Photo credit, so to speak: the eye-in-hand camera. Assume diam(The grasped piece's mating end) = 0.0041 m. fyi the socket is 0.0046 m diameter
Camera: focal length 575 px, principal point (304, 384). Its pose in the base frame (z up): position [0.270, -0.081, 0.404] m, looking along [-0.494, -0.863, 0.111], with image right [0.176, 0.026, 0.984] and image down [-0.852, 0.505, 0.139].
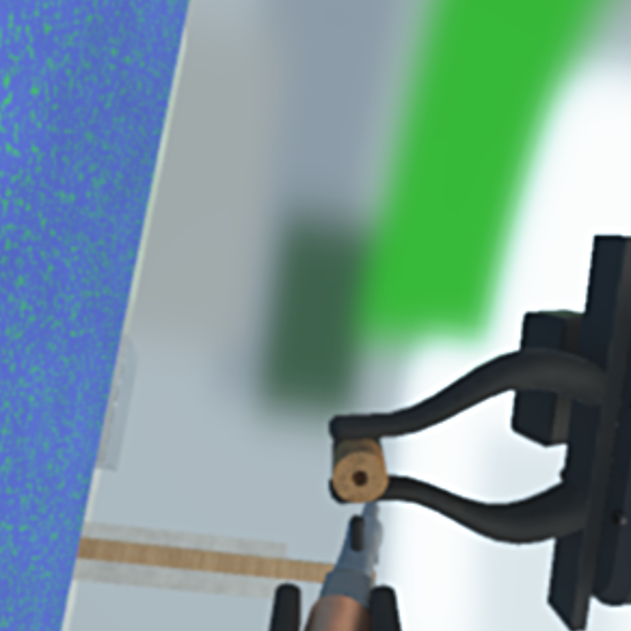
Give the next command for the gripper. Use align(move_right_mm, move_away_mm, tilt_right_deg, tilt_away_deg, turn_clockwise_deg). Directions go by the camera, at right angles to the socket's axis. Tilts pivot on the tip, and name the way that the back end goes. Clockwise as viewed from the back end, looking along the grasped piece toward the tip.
align(-2.3, -2.0, 12, -1, 0)
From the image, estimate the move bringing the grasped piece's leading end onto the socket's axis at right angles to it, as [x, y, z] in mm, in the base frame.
[1.1, -0.6, -2.8]
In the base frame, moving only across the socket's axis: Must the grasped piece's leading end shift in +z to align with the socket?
No
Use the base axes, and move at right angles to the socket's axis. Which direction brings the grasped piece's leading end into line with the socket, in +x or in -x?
+x
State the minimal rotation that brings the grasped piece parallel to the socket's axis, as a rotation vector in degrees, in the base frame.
[10, -3, -4]
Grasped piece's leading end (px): (371, 508)
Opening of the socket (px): (359, 478)
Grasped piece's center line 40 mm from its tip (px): (340, 621)
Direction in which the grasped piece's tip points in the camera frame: [0.25, -0.32, 0.91]
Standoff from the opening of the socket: 12.8 mm
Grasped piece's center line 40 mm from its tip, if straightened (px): (384, 617)
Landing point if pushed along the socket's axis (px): (368, 484)
